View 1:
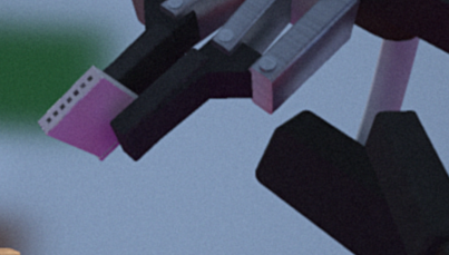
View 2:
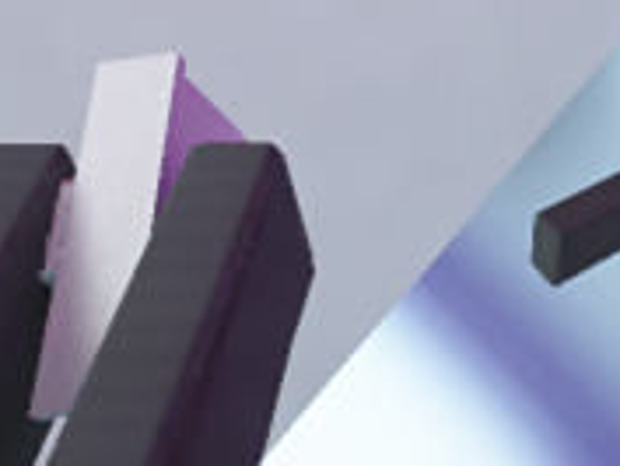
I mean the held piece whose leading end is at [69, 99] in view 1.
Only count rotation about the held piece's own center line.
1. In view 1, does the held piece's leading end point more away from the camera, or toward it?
toward

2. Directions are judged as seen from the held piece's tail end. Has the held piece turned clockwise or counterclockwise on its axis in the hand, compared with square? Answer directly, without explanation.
counterclockwise

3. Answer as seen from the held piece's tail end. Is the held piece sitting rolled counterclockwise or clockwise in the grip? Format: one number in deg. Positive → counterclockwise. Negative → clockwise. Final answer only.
9
